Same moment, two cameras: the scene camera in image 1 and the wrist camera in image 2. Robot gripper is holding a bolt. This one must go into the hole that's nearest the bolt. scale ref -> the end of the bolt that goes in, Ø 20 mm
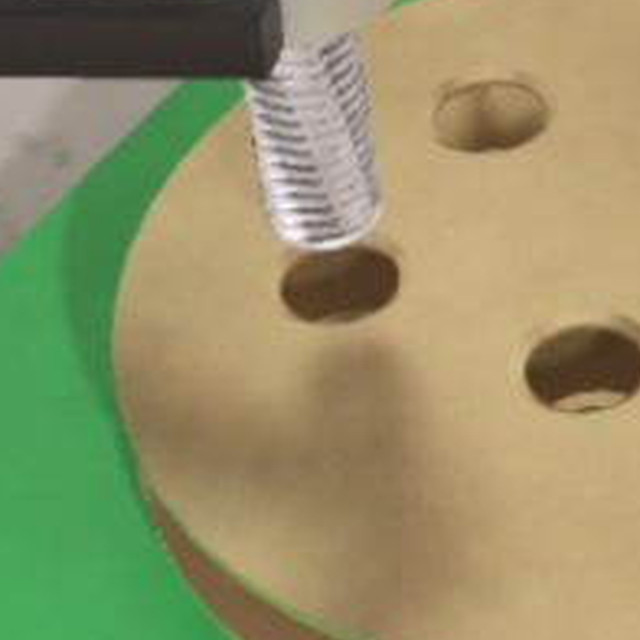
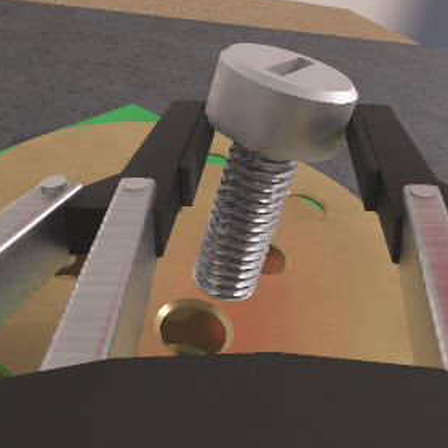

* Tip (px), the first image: (324, 213)
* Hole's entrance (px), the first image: (338, 276)
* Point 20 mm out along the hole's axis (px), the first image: (322, 190)
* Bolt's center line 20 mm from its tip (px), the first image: (310, 124)
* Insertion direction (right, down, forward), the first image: [0.03, 0.74, 0.67]
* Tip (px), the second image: (223, 281)
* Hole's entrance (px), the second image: (194, 327)
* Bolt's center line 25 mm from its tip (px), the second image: (245, 211)
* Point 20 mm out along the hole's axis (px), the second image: (209, 276)
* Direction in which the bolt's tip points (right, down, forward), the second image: [-0.29, 0.91, 0.30]
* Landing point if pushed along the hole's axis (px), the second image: (208, 328)
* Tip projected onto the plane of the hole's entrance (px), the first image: (339, 293)
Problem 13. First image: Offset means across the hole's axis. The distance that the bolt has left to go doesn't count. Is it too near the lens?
Yes
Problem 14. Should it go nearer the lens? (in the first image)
No
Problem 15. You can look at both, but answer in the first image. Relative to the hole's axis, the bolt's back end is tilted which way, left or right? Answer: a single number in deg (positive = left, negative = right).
-2
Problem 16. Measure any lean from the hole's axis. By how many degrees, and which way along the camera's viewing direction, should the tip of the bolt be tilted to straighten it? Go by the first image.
2° toward the camera
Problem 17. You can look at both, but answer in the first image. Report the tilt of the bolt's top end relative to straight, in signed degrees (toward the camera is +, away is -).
+2°
